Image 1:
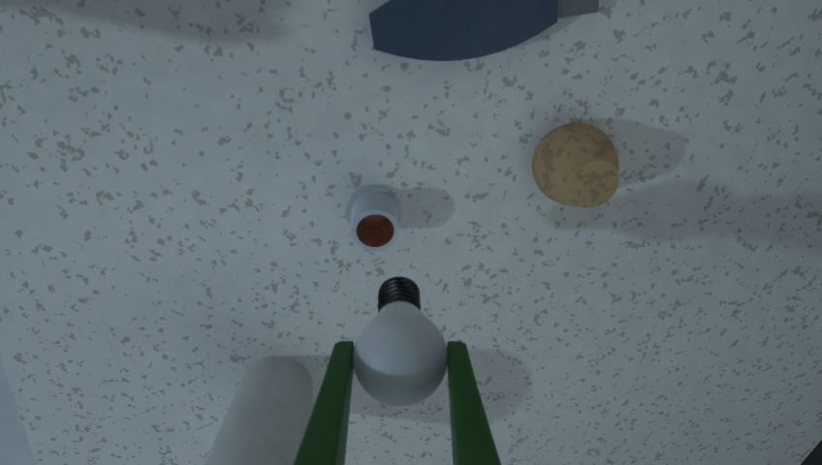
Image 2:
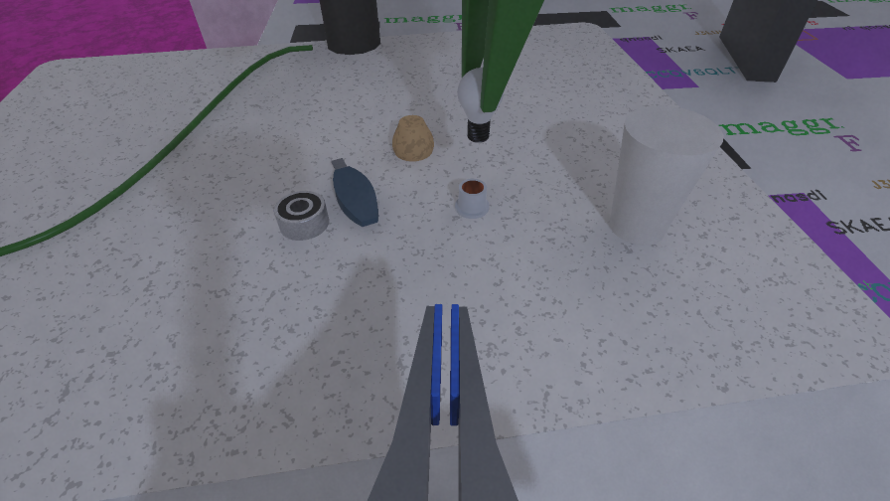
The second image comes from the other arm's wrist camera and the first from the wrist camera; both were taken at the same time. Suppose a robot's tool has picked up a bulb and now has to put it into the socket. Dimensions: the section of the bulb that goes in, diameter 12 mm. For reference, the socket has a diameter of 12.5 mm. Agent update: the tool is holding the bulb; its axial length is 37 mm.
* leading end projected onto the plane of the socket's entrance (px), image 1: [392, 241]
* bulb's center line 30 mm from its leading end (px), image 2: [480, 84]
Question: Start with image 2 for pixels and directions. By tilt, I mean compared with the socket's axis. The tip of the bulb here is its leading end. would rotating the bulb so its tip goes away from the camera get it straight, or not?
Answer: no
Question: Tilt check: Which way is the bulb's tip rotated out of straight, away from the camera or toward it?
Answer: The tip is rotated 3° away from the camera.
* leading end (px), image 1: [398, 292]
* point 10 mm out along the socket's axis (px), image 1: [376, 247]
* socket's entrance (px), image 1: [375, 231]
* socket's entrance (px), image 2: [472, 187]
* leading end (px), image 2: [478, 136]
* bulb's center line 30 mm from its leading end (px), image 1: [400, 369]
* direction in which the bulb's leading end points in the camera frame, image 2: [0.01, 0.66, 0.75]
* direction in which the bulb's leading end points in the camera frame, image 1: [-0.04, -0.49, 0.87]
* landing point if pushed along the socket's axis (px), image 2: [476, 179]
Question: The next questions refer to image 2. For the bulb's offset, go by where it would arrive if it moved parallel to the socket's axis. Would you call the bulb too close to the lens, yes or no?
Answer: No
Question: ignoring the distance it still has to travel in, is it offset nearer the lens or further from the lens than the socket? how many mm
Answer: further from the lens, 6.9 mm
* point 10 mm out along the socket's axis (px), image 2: [473, 172]
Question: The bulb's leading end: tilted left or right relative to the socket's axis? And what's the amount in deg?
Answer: 0 degrees
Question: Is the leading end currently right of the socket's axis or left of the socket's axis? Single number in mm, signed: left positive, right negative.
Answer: -1.8
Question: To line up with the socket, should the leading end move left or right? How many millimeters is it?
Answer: left, 1.8 mm
